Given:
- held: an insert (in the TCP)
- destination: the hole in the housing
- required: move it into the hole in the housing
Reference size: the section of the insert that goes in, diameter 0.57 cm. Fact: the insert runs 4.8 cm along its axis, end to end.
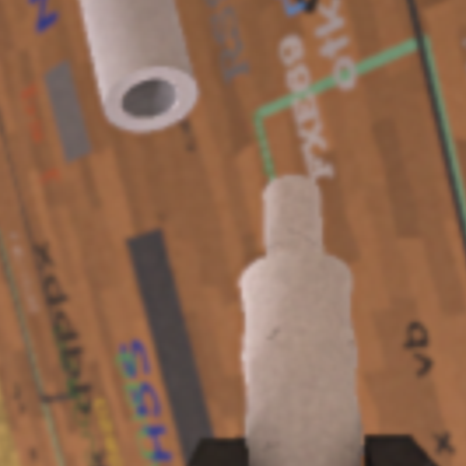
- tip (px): [291, 191]
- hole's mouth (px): [150, 100]
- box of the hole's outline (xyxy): [122, 80, 178, 118]
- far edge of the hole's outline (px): [156, 117]
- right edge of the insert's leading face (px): [319, 188]
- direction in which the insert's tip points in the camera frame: [-0.01, -0.90, 0.44]
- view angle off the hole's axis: 51 degrees
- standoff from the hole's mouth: 13.2 mm
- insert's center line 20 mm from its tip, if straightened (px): [340, 360]
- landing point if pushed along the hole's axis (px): [262, 90]
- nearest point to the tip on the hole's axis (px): [175, 203]
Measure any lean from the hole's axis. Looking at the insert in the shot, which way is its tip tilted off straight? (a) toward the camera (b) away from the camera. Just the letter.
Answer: b
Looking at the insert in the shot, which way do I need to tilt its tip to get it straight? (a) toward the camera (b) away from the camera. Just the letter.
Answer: a
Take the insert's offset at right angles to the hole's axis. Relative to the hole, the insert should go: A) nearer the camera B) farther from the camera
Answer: A
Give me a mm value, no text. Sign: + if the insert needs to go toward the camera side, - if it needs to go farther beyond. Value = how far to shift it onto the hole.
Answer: 3.5
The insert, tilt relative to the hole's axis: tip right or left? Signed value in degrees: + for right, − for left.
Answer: 11
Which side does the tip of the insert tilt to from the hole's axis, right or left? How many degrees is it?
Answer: right, 11 degrees
